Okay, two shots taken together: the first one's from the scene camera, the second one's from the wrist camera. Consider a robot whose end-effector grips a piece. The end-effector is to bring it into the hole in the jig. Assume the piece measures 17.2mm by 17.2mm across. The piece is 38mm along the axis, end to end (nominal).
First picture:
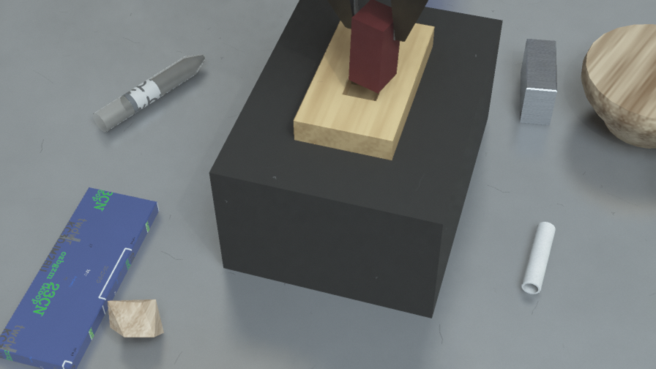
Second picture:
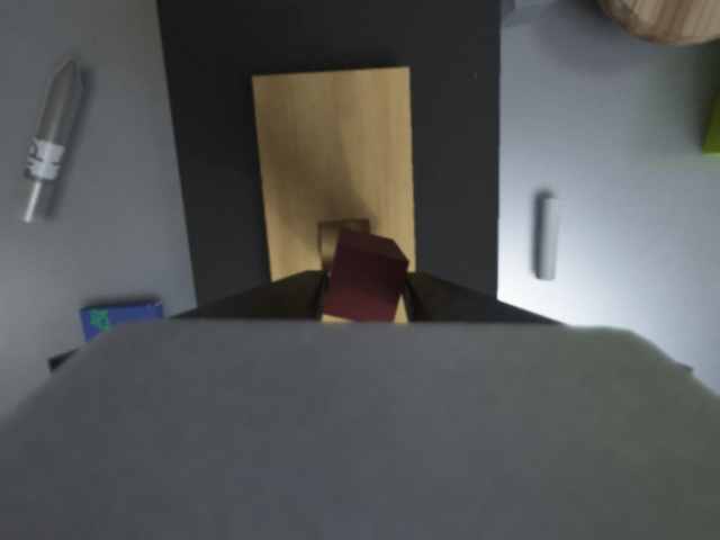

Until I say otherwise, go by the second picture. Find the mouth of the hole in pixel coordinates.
[344, 246]
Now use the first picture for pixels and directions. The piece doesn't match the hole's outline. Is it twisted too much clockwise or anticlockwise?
clockwise
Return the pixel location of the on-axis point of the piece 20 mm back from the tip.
[375, 45]
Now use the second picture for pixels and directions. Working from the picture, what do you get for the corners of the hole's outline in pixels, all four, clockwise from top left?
[317, 222], [369, 219], [371, 270], [321, 273]
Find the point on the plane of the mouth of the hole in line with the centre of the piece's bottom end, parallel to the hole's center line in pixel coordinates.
[360, 253]
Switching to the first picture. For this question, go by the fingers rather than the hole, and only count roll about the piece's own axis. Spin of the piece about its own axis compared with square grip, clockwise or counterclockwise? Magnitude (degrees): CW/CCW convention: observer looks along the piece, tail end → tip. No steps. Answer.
13 degrees clockwise
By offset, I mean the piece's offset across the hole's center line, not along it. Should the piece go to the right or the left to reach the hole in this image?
The left
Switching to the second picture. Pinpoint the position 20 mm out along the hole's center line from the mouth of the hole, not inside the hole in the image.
[342, 256]
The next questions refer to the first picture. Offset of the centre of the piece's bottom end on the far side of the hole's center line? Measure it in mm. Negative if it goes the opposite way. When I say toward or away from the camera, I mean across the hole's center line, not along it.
-4
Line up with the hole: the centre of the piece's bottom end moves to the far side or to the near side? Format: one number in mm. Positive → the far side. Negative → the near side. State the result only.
+4
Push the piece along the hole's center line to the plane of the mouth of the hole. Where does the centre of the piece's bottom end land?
[372, 91]
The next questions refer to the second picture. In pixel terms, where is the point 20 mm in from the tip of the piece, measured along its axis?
[362, 271]
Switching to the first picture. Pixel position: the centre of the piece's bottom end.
[372, 76]
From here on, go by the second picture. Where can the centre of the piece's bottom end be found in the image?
[360, 258]
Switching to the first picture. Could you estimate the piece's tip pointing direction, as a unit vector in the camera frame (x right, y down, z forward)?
[-0.02, 0.66, 0.75]
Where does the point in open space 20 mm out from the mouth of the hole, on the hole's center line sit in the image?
[364, 55]
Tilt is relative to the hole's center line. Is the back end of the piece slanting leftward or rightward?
It slants rightward.
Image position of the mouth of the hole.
[363, 85]
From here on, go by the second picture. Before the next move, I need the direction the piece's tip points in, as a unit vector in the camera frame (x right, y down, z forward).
[-0.03, -0.21, 0.98]
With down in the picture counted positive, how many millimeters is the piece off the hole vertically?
2 mm
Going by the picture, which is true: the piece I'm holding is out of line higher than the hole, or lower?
lower
